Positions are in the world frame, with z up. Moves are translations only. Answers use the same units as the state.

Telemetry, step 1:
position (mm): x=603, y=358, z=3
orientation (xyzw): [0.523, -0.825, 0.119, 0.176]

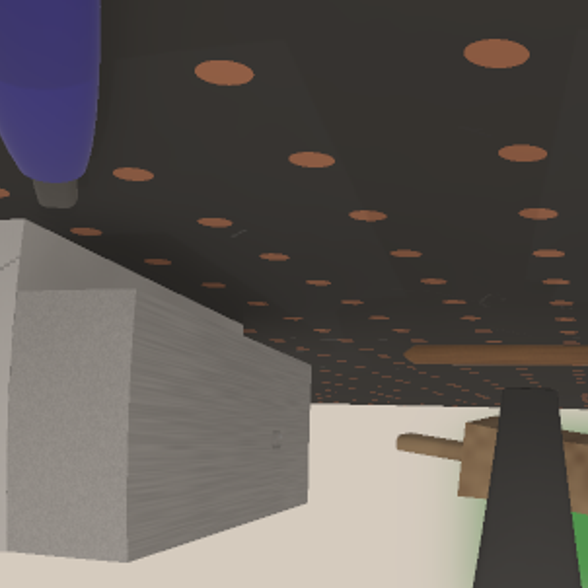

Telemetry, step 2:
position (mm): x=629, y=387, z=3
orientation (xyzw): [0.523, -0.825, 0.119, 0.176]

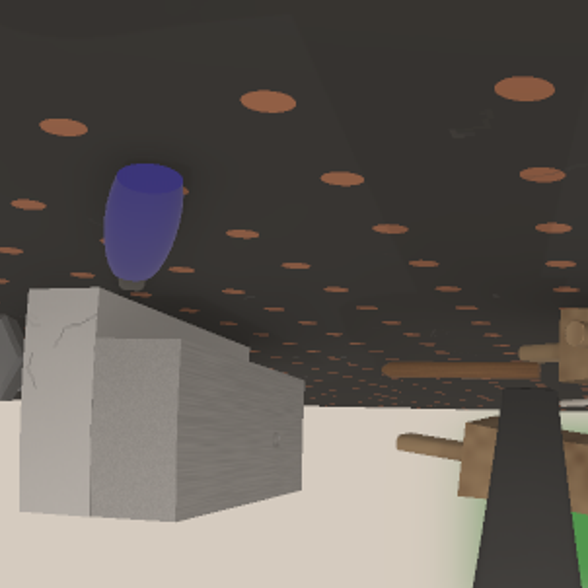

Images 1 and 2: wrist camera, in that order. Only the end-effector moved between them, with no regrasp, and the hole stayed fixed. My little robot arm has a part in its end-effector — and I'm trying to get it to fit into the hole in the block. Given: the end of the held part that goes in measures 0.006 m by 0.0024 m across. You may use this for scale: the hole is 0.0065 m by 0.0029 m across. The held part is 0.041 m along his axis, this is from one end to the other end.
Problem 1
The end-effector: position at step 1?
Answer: x=603, y=358, z=3

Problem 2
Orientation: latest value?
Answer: [0.523, -0.825, 0.119, 0.176]
